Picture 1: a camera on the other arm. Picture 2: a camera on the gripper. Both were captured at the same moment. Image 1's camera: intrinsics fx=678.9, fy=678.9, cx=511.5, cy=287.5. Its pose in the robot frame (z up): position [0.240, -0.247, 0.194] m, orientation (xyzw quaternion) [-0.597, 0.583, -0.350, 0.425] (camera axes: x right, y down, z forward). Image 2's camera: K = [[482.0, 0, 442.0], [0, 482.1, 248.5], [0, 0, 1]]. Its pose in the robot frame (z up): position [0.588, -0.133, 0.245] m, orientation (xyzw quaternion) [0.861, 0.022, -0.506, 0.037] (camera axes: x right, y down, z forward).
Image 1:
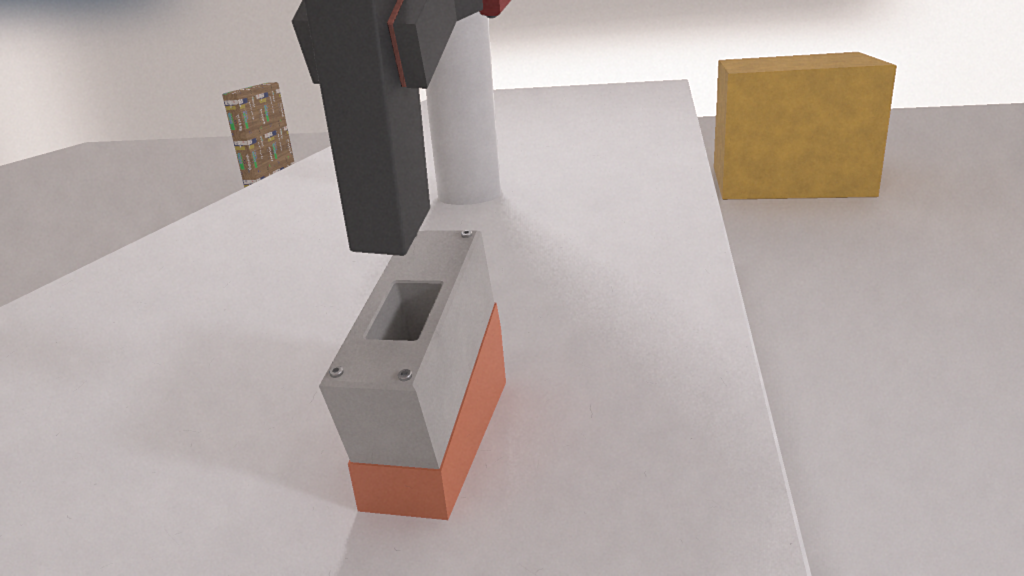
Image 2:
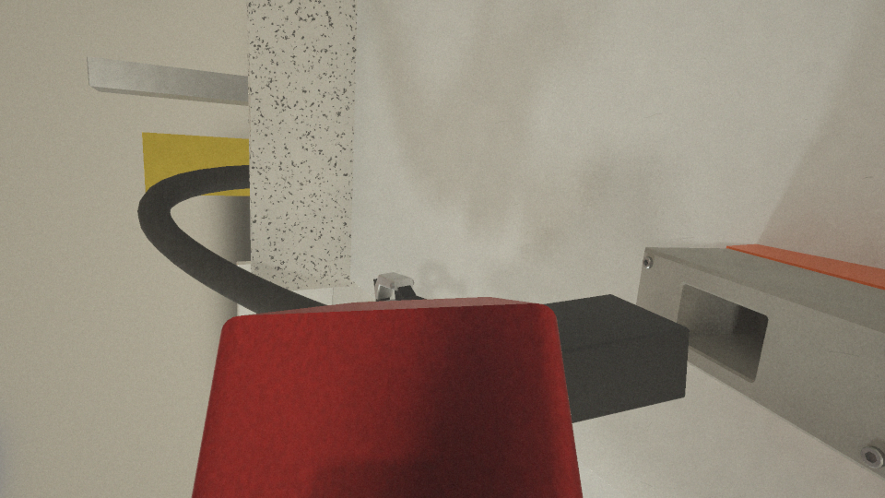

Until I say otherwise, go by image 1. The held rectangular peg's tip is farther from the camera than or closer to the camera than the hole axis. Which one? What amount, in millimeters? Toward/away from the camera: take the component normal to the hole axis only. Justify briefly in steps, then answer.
Image 1: tip at [392, 230], hole at [404, 308]
Image 2: tip at [646, 340], hole at [714, 328]
Let g be the gap along the axis, d the offset away from image 1's camera, and s the offset to the right in image 1
s ≈ 3.6 mm
In image 1 it looks 30.7 mm out along the axis: 0.8 g + 0.59 d = 30.7
In image 2 it looks 19.6 mm out along the axis: 0.72 g - 0.7 d - 0.05 s = 19.6
Solving: g = 33.7 mm, d = 6.4 mm
Answer: 6.4 mm farther

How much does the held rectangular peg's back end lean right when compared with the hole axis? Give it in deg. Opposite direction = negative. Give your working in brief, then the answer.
Tip at [392, 230]
50 mm back along its center line: [375, 105]
If it were straight, that would be at [358, 108]
The difference has a component of 16.6 px right
At about 2.92 px/mm, that's 16.6 / 2.92 = 5.7 mm
Its back end leans asin(5.7 / 50) = 7° that way, so its tip points left
Answer: 7

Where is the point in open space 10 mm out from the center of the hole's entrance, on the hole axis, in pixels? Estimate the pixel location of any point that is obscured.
[399, 289]

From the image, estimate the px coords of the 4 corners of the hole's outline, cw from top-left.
[394, 281], [442, 281], [416, 339], [363, 337]

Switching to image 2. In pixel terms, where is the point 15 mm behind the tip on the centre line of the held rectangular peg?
[606, 348]

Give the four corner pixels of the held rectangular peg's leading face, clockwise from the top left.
[613, 296], [689, 330], [685, 393], [612, 348]

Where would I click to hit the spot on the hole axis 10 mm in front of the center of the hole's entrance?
[690, 328]

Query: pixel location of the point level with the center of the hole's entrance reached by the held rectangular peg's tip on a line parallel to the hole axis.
[730, 336]

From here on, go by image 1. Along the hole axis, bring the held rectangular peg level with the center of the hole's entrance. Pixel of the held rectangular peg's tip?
[410, 297]

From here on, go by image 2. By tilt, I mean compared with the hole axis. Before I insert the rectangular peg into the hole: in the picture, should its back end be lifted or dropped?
Lifted

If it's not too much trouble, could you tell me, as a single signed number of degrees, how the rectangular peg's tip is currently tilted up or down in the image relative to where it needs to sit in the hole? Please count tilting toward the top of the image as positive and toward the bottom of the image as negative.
+7°
